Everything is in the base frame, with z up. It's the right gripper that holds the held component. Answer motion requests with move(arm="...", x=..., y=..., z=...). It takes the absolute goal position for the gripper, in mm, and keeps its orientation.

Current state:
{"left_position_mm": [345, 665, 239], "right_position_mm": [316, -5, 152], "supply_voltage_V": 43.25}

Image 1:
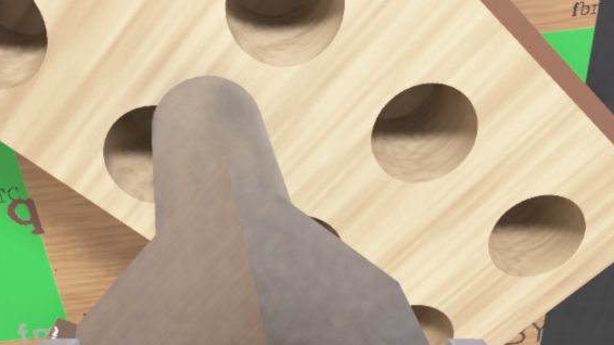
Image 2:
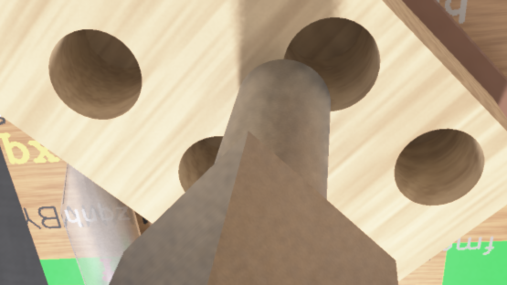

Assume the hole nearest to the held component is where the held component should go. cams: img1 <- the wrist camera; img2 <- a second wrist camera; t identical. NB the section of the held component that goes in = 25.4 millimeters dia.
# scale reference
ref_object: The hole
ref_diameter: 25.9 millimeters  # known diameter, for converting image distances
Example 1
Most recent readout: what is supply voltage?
43.25 V
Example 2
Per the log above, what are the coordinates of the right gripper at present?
[316, -5, 152]
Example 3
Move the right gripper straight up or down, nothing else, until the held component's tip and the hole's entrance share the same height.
move(arm="right", x=316, y=-5, z=148)
